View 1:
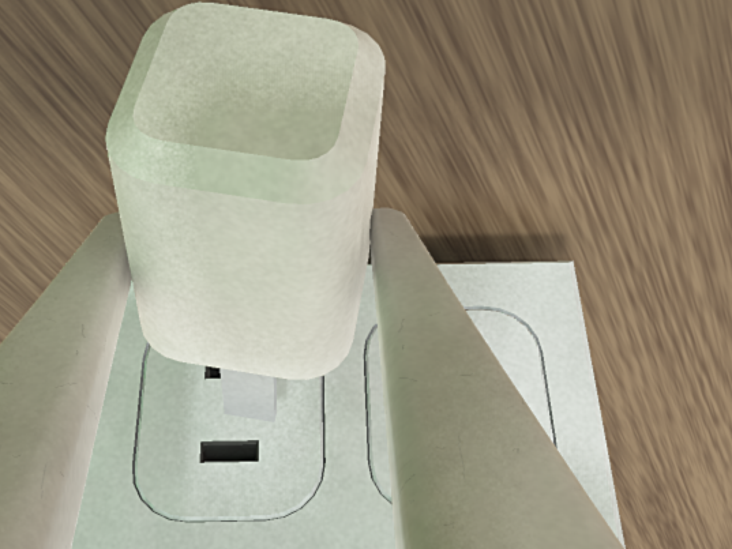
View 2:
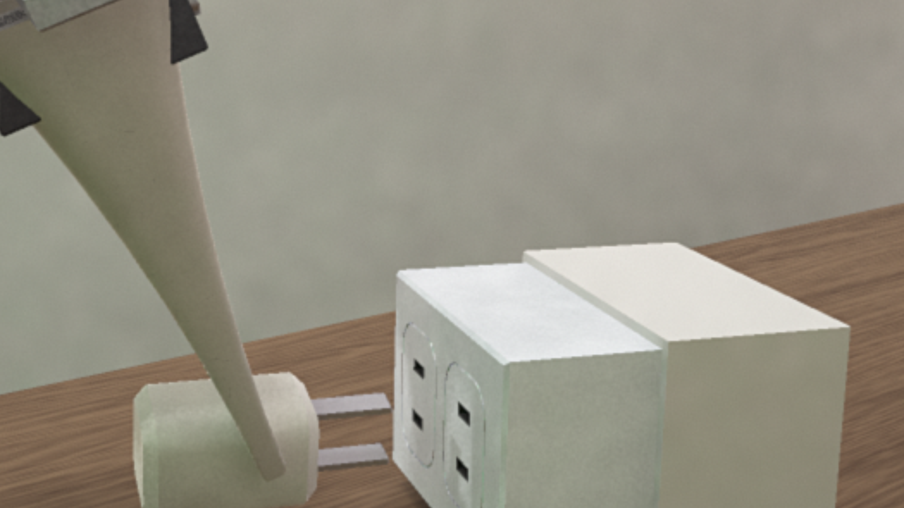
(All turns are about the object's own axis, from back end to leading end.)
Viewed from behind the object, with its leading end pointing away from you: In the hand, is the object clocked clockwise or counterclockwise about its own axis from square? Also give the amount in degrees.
11° clockwise
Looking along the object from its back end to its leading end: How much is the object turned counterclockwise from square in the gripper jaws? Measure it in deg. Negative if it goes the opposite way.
-11
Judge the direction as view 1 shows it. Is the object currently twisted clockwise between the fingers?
Yes
